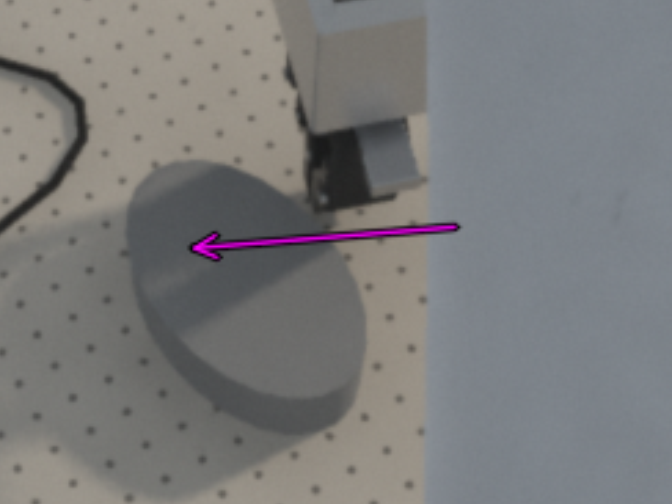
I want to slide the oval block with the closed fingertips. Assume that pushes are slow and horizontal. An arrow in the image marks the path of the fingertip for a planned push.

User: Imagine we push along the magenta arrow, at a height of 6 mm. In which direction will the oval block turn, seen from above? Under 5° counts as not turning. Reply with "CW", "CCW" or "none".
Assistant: CCW
